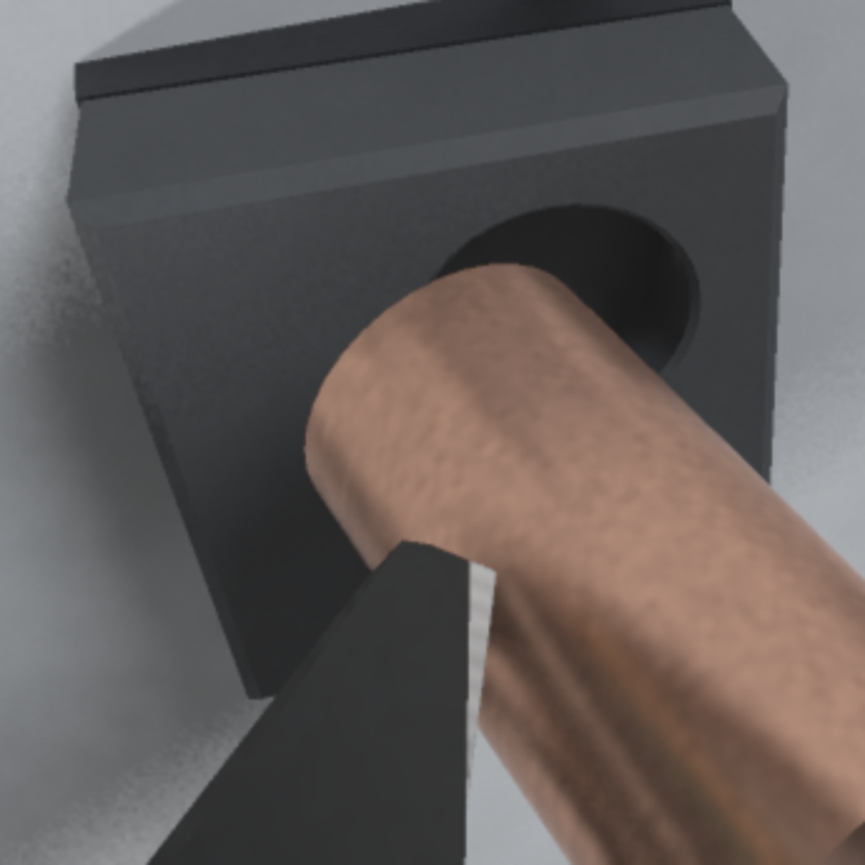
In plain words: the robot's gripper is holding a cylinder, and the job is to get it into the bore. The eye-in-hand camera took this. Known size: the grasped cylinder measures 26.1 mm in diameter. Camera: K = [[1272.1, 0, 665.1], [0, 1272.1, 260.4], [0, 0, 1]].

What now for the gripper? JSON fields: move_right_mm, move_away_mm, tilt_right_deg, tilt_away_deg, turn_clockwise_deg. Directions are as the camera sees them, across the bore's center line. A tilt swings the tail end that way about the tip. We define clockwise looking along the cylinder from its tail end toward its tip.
{"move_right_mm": 10.7, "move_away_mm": 11.2, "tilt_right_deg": -20, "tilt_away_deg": -7, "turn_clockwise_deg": 0}

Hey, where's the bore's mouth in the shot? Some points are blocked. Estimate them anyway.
(559, 329)

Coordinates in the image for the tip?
(454, 398)

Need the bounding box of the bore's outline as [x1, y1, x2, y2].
[417, 211, 692, 433]

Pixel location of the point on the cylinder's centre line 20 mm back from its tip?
(590, 559)

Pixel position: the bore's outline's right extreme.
(692, 288)

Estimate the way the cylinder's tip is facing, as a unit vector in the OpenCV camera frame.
[-0.60, -0.53, 0.61]

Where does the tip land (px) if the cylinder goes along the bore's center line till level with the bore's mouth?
(425, 274)

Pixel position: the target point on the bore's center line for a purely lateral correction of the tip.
(602, 450)
